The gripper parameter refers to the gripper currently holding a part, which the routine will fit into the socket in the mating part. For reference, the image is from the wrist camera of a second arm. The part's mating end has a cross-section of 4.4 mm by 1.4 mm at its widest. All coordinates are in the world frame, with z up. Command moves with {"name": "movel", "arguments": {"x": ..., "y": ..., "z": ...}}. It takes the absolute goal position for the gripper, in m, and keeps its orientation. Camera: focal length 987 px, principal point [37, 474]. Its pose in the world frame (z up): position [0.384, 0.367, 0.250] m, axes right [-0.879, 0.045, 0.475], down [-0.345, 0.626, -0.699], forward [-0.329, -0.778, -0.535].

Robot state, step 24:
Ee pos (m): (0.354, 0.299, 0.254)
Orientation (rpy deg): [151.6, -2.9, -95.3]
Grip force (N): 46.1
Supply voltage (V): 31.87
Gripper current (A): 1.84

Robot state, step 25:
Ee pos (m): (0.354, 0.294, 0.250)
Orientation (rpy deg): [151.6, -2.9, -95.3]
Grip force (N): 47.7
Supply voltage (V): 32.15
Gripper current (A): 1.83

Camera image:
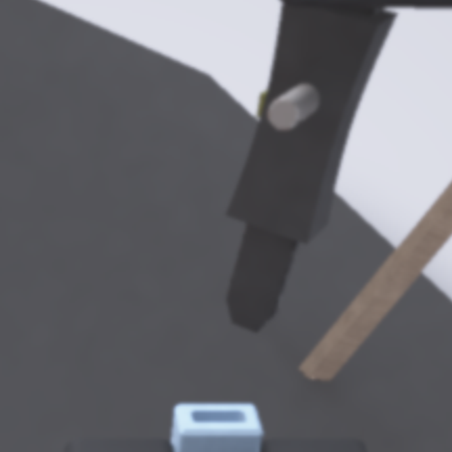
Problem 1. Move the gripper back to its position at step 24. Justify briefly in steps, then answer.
Now at (0.354, 0.294, 0.250)
Move by (0.000, 0.005, 0.004)
x: 0.354 + 0.000 = 0.354
y: 0.294 + 0.005 = 0.299
z: 0.250 + 0.004 = 0.254
Answer: {"name": "movel", "arguments": {"x": 0.354, "y": 0.299, "z": 0.254}}
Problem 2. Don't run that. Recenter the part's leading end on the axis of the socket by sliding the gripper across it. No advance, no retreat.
{"name": "movel", "arguments": {"x": 0.355, "y": 0.294, "z": 0.249}}
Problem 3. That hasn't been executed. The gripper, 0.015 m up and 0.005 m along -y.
{"name": "movel", "arguments": {"x": 0.354, "y": 0.289, "z": 0.265}}
